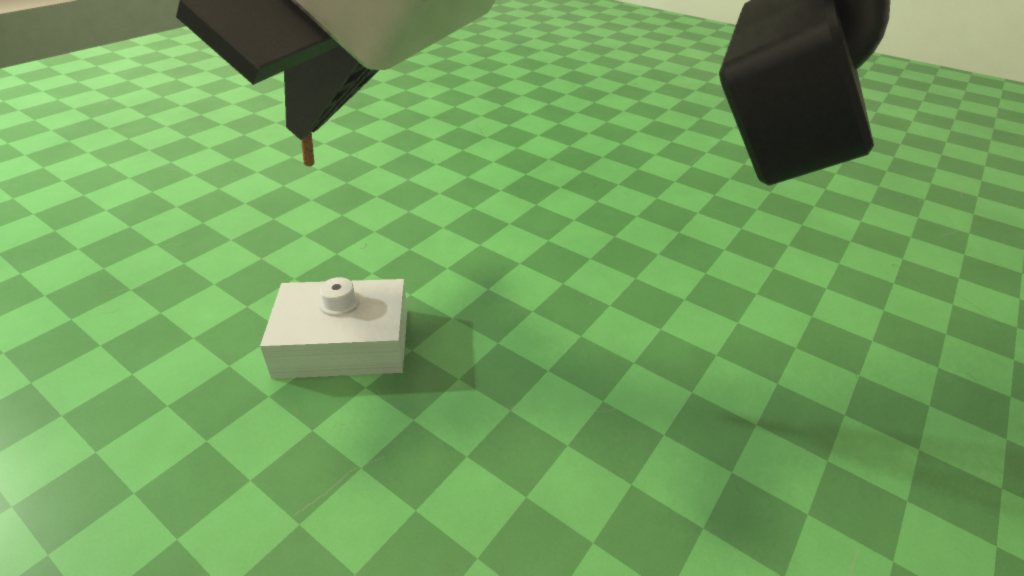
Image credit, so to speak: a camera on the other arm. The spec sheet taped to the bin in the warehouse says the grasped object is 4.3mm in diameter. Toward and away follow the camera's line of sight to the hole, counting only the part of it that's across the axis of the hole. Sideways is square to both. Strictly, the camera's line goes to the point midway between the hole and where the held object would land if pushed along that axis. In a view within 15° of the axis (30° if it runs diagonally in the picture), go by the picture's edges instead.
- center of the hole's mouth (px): (336, 287)
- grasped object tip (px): (309, 164)
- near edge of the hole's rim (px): (337, 290)
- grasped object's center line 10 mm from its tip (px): (307, 142)
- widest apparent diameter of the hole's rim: 10 px
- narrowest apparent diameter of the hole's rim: 6 px
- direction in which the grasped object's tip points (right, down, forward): [-0.14, 0.75, 0.65]
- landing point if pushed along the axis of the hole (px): (335, 287)
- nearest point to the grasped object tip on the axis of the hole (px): (310, 163)
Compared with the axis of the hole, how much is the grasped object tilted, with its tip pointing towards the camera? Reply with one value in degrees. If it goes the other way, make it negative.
-4
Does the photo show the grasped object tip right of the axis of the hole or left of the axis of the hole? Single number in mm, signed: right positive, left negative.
-0.5
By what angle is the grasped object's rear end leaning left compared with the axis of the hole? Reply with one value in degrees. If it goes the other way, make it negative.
-5
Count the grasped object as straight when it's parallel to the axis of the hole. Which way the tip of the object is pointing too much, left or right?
It points too much to the left.
